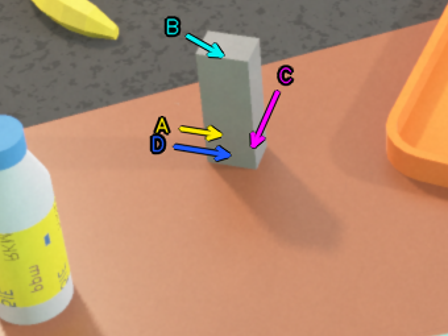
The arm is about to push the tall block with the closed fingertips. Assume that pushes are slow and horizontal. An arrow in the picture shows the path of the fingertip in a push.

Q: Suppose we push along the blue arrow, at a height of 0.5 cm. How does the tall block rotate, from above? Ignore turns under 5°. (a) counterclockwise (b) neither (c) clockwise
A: a
